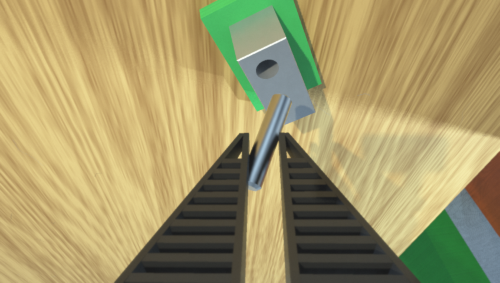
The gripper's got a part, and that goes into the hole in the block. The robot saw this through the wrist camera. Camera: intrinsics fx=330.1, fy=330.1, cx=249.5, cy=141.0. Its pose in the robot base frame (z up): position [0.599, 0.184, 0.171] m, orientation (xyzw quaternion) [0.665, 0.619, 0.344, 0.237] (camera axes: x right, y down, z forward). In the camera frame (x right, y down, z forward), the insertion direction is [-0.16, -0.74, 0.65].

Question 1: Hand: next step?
Swing the part's back end 34° to the right and 10° nearer to the camera, pivoting on its leading end. Move the part 2.5 mm to the left and 1.9 mm further from the camera. Then push it straight in.
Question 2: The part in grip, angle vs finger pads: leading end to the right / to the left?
Right
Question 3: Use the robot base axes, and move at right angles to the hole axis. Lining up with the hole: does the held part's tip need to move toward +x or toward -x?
+x
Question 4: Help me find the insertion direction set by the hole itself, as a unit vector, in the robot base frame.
[0.00, 0.00, -1.00]
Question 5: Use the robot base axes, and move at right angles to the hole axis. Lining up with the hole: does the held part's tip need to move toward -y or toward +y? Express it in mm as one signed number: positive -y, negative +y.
1.8
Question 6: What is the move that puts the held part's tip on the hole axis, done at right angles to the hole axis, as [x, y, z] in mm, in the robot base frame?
[2.6, -1.8, 0.0]
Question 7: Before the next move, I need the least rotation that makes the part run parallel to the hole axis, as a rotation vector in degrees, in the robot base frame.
[-29, -19, 0]
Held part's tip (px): (282, 97)
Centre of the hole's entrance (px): (267, 69)
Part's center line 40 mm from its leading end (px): (251, 181)
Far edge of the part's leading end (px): (284, 102)
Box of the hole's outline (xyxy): [255, 59, 278, 78]
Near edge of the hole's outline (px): (264, 60)
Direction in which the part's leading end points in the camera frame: [0.34, -0.87, 0.36]
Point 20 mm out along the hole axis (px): (276, 96)
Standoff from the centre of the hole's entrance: 24.3 mm
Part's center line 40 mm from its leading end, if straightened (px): (308, 171)
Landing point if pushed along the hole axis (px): (271, 64)
